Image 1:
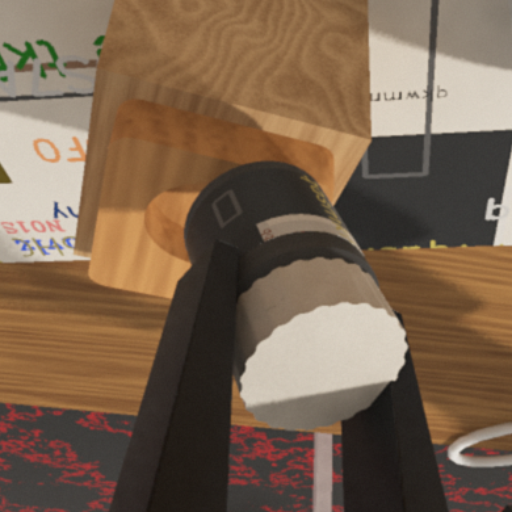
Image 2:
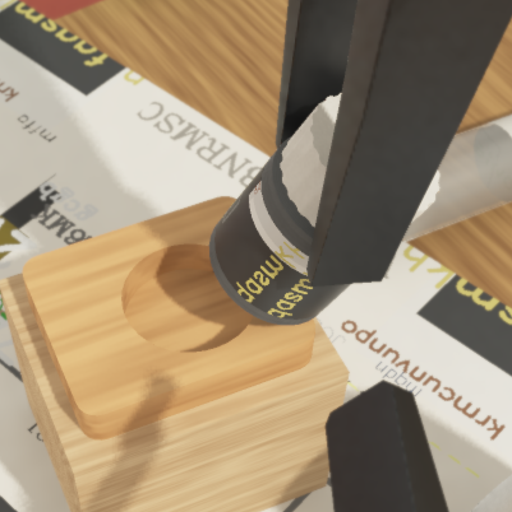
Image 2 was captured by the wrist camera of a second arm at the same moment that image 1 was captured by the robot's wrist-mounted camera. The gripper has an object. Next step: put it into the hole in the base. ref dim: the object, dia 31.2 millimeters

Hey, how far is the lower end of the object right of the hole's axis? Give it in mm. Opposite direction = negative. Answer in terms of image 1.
9
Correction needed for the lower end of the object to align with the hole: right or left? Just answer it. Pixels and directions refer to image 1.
left
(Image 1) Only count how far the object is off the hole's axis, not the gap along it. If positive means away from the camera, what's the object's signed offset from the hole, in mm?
-15 mm
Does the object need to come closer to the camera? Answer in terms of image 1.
No.
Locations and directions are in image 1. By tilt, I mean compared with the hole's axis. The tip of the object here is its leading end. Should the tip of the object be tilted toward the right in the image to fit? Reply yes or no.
yes
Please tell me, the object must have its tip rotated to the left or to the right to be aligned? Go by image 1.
To the right.
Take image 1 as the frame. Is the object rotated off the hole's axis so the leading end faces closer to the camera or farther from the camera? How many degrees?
farther, 19 degrees
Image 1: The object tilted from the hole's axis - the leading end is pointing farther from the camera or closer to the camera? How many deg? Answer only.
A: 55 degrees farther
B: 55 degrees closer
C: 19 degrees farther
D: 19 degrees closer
C
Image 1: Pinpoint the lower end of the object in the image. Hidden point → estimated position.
[254, 221]
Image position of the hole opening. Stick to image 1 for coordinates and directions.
[213, 228]
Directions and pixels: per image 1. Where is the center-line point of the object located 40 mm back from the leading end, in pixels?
[315, 348]
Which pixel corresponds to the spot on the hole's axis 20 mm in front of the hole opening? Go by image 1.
[204, 300]
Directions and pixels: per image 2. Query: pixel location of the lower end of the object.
[266, 270]
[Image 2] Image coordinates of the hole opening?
[189, 296]
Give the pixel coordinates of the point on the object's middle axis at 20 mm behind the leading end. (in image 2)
[310, 222]
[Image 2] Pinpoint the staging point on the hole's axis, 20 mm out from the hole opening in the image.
[188, 241]
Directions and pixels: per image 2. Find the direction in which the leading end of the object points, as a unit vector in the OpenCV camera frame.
[-0.38, 0.48, 0.79]
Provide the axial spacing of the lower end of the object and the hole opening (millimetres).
8 mm
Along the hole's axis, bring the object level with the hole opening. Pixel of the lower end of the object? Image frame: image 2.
[264, 292]
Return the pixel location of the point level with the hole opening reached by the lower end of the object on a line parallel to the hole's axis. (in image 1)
[257, 190]
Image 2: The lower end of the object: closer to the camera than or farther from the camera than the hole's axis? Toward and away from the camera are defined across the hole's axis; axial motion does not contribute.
farther
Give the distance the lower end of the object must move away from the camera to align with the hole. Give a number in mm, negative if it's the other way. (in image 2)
-2
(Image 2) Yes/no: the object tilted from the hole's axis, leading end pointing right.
no
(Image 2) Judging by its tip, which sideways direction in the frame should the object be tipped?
Right
